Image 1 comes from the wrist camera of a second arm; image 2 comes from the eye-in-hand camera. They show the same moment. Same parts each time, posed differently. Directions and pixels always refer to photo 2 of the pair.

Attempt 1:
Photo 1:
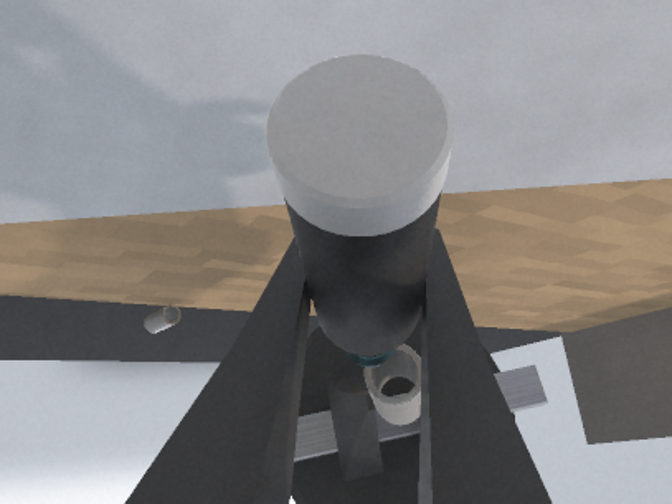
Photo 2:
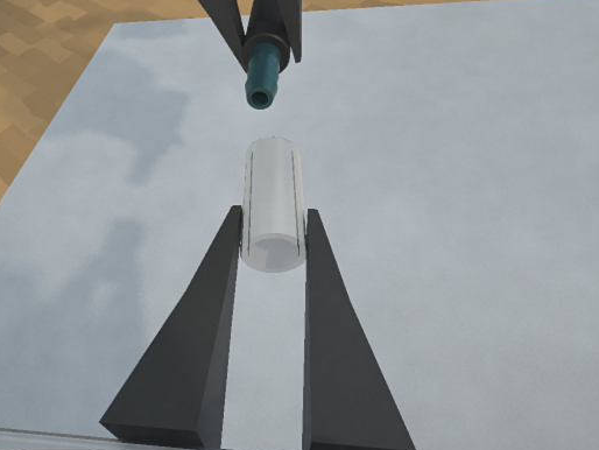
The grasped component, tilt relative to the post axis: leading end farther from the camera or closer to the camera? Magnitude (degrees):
Farther, 1°
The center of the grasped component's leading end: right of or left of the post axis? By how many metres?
Right, 0.0053 m
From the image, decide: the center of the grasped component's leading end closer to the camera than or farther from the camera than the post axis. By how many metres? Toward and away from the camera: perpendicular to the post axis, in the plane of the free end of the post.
Closer, 0.0007 m
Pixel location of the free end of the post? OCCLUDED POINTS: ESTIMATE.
(259, 98)
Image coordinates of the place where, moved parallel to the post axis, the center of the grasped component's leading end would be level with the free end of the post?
(277, 98)
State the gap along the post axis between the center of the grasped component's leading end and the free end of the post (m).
0.0256 m

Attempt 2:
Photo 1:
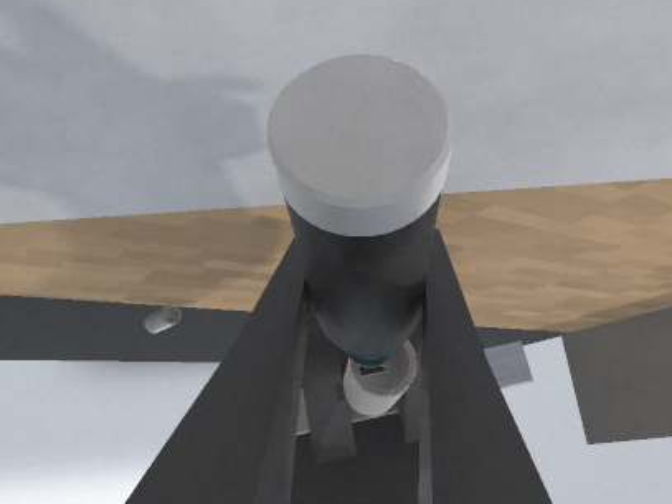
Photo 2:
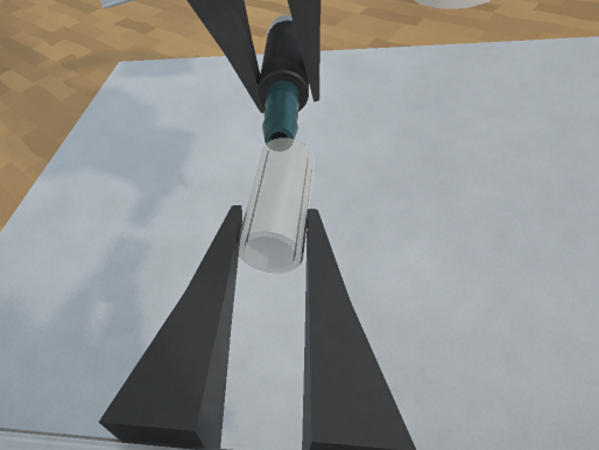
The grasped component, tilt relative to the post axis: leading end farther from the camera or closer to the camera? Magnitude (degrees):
Closer, 4°
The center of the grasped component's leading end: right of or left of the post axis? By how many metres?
Right, 0.0025 m
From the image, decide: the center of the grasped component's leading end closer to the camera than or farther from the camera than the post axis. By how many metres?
Closer, 0.0010 m
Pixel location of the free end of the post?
(279, 139)
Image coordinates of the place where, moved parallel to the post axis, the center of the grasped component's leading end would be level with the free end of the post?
(288, 137)
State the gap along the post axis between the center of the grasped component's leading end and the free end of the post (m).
0.0097 m

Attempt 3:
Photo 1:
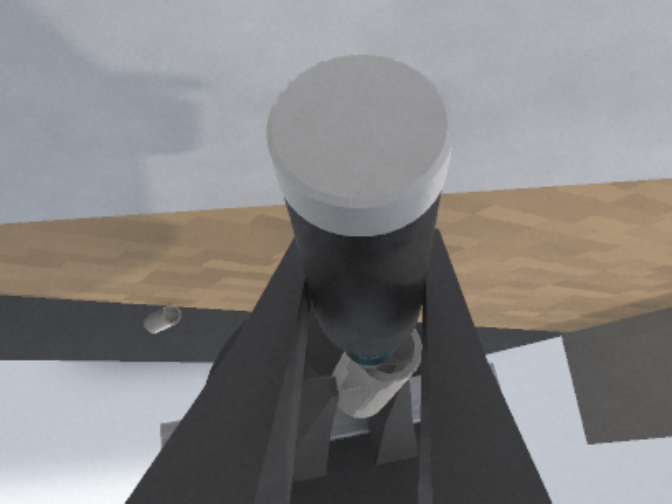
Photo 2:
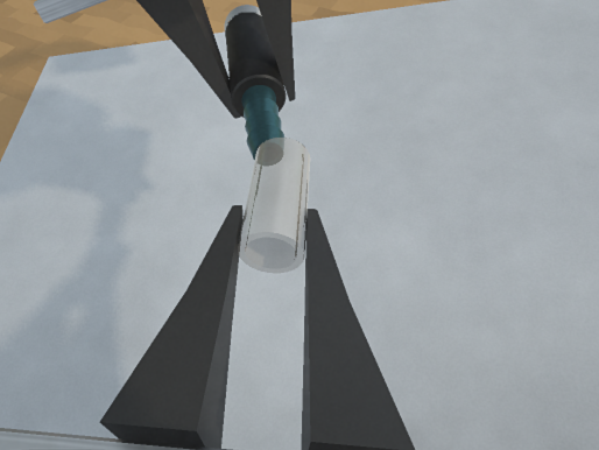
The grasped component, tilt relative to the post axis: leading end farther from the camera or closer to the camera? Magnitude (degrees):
Farther, 2°
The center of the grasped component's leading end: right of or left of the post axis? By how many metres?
Right, 0.0035 m
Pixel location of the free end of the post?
(268, 154)
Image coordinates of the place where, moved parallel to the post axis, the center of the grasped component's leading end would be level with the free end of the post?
(282, 153)
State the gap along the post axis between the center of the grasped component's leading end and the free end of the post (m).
0.0018 m

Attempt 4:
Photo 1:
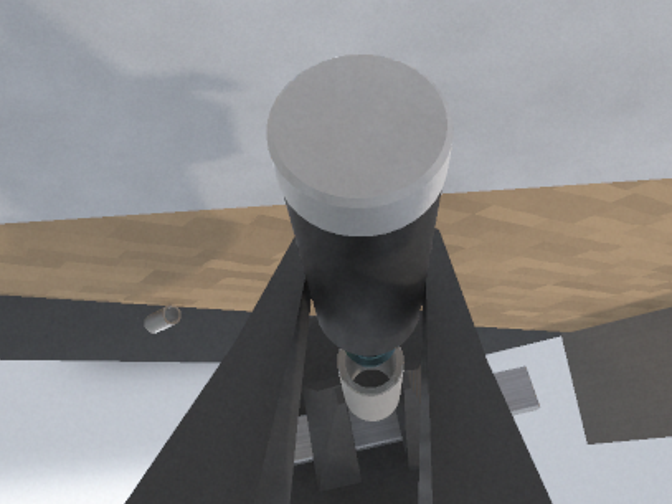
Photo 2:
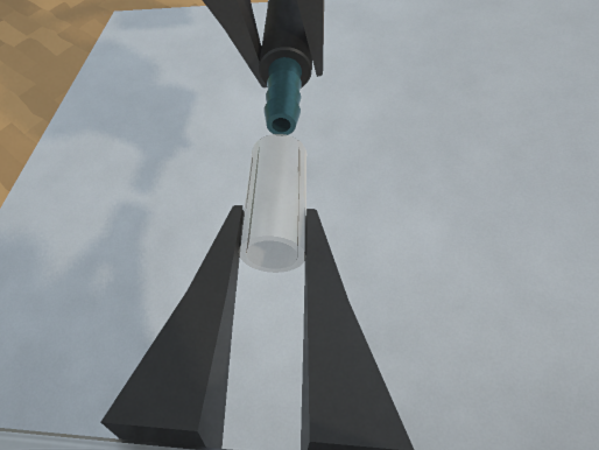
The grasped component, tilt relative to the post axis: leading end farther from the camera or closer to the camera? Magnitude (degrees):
0°
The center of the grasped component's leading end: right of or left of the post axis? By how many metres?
0.0000 m
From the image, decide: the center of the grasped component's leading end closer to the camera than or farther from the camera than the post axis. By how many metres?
0.0000 m
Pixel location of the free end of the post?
(281, 125)
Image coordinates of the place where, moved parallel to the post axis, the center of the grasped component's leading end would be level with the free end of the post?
(281, 125)
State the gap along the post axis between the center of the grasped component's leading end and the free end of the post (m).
0.0108 m
